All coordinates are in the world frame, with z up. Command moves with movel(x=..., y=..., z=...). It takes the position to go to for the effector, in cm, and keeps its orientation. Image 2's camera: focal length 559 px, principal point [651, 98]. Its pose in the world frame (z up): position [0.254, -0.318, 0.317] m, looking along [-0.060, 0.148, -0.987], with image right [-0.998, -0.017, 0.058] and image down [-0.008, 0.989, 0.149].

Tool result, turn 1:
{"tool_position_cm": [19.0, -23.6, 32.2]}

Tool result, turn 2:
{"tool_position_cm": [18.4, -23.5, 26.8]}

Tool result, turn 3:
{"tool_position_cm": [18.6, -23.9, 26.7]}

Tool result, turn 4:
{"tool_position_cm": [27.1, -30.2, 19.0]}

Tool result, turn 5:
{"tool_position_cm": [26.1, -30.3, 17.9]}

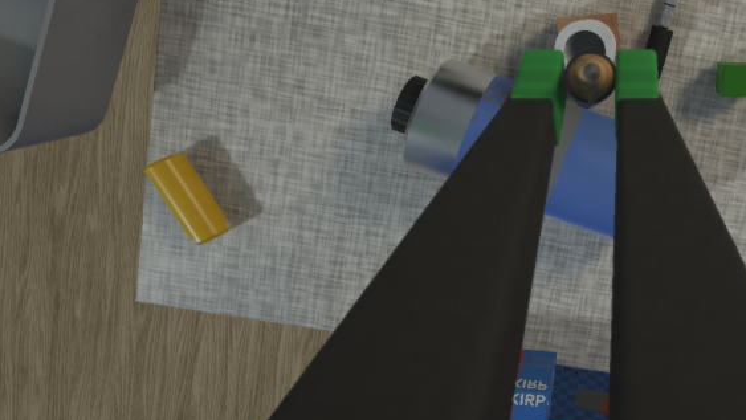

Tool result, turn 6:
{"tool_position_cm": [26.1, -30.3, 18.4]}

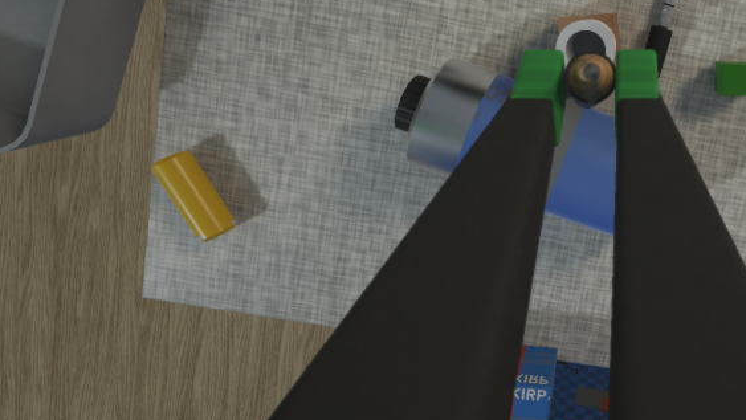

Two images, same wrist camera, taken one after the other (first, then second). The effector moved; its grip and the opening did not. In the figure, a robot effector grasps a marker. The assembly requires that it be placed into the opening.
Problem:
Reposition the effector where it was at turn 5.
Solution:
movel(x=26.1, y=-30.3, z=17.9)
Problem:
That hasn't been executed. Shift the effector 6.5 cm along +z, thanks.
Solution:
movel(x=26.1, y=-30.3, z=24.9)
